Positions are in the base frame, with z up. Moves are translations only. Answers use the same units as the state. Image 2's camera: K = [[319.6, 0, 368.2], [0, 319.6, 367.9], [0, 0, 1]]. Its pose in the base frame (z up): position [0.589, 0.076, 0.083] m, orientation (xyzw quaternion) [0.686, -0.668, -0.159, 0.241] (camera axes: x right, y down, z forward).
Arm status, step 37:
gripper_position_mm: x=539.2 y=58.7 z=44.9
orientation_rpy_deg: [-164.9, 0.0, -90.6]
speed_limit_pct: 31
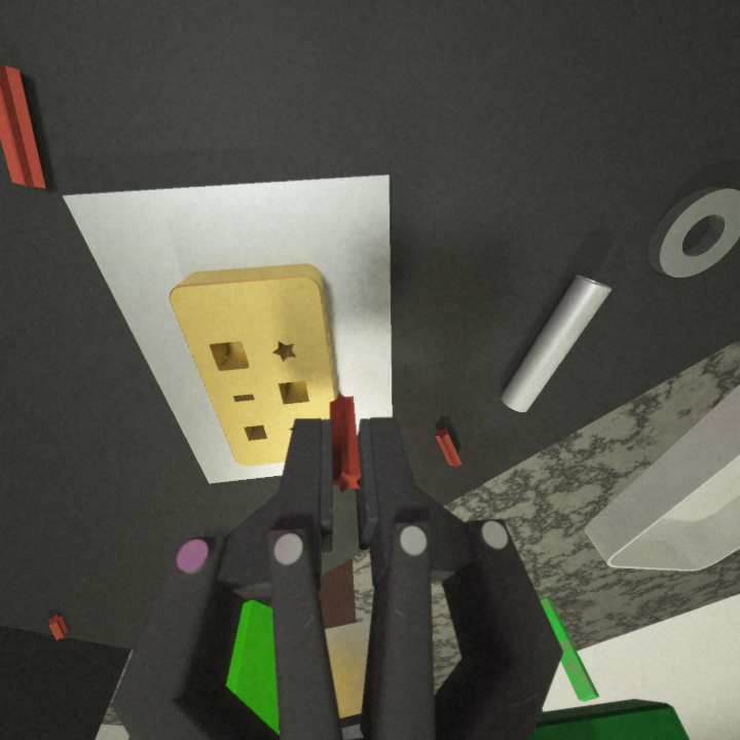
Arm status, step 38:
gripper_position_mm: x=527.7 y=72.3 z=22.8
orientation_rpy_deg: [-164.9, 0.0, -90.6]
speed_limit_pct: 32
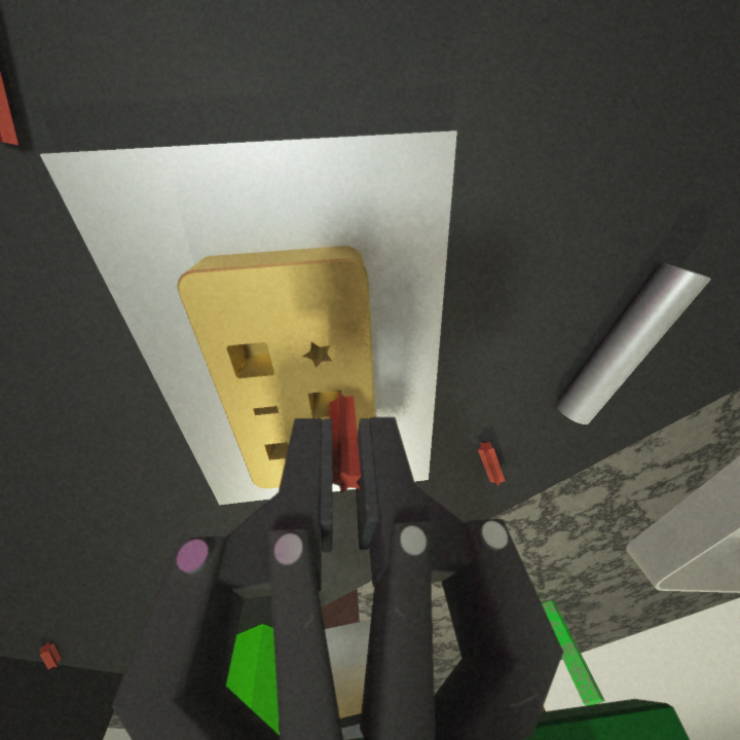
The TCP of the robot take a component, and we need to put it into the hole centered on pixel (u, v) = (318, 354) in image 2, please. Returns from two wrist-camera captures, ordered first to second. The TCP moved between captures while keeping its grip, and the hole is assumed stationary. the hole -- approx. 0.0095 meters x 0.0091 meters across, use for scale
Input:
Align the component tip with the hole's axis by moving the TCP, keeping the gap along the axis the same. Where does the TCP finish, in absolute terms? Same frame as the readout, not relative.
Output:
x=538.7 y=79.6 z=22.8

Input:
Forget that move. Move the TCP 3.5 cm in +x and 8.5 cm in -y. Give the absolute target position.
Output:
x=562.7 y=-12.7 z=22.8

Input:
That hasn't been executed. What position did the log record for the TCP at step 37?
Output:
x=539.2 y=58.7 z=44.9
